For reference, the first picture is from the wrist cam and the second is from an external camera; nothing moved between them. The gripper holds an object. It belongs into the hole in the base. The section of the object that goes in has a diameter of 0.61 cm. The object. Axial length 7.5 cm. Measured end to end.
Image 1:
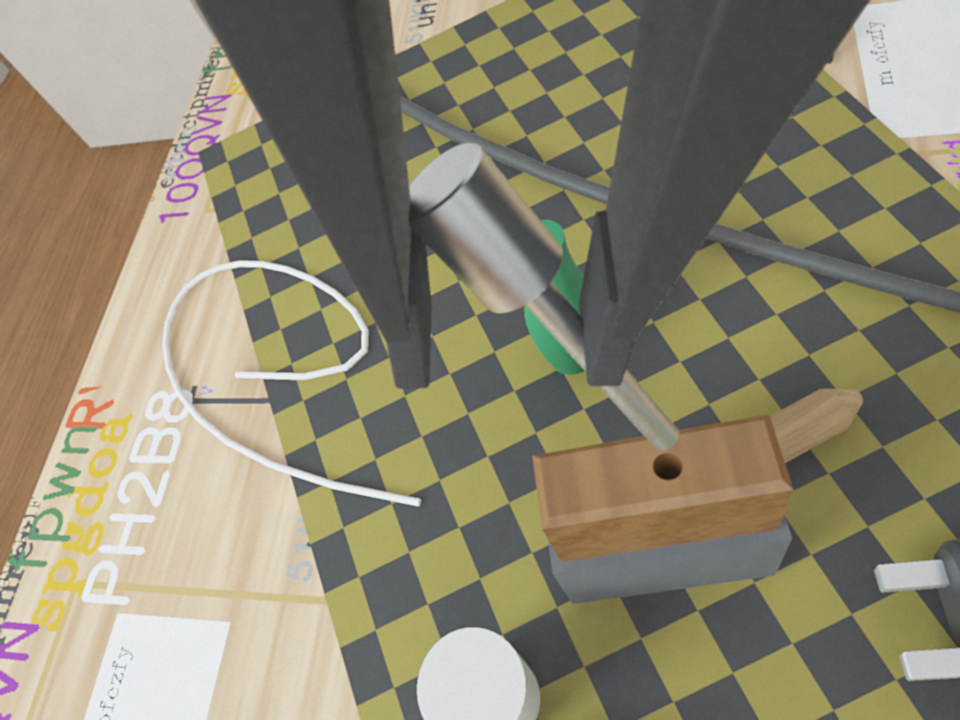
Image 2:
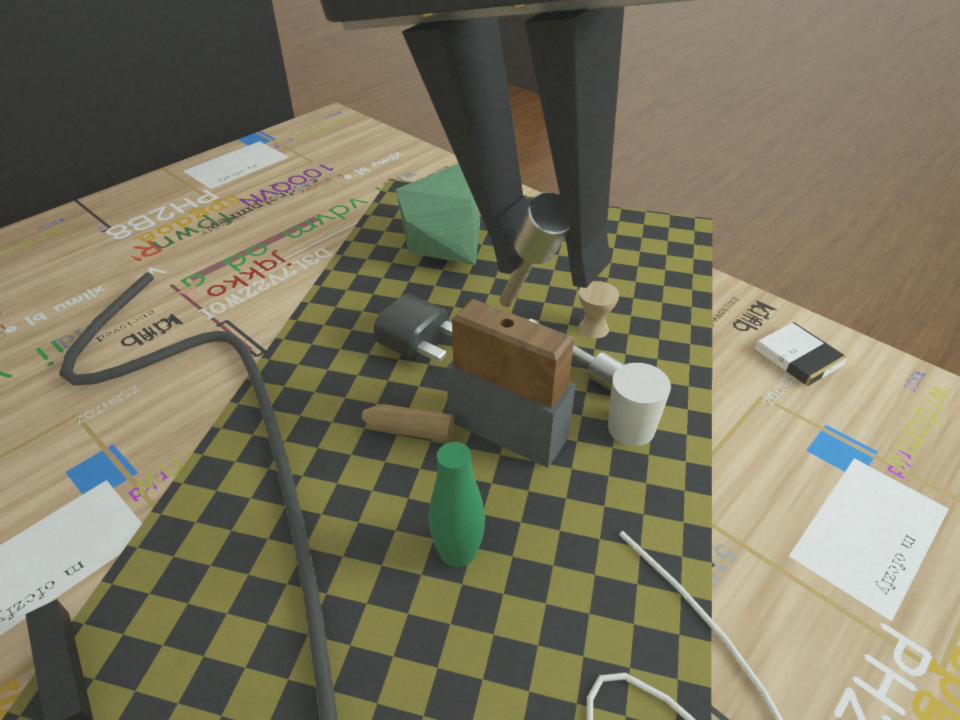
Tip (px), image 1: (666, 438)
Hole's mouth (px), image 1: (667, 466)
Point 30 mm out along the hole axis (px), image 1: (664, 410)
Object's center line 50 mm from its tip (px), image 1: (529, 283)
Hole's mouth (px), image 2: (507, 323)
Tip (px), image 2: (506, 301)
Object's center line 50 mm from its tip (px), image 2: (534, 246)
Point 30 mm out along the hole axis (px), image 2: (508, 269)
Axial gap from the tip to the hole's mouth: 13.6 mm
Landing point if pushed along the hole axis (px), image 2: (505, 324)
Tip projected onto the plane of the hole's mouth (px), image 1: (667, 461)
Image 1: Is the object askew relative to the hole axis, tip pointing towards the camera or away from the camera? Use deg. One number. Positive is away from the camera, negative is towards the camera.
-15
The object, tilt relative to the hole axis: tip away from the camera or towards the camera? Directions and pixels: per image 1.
Towards
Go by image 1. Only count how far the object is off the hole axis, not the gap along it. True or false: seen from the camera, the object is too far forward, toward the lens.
False
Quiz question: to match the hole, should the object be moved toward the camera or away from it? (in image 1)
Toward it
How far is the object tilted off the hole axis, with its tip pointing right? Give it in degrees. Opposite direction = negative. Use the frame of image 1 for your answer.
+26
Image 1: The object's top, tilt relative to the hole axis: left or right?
Left
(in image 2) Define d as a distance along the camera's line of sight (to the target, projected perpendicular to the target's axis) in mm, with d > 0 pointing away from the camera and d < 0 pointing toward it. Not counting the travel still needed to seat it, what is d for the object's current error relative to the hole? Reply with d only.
-0.9
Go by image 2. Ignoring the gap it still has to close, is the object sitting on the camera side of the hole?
Yes
